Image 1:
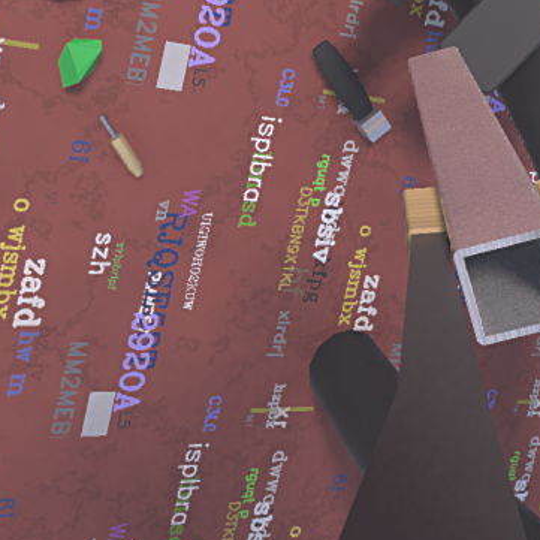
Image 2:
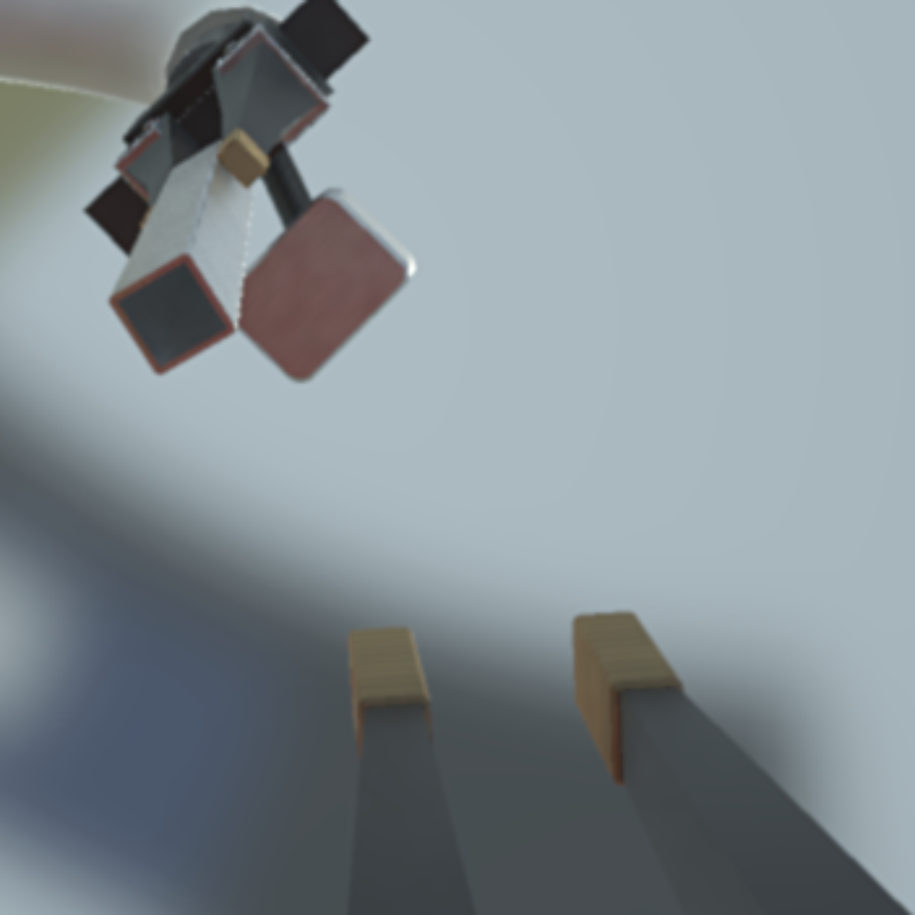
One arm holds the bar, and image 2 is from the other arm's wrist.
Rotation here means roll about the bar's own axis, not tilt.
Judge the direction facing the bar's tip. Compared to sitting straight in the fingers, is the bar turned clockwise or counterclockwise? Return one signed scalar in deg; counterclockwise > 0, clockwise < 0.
-12
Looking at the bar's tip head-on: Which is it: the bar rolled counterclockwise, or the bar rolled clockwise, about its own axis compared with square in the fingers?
Clockwise
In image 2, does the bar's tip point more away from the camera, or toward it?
Toward
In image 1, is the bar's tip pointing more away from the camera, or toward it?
Away
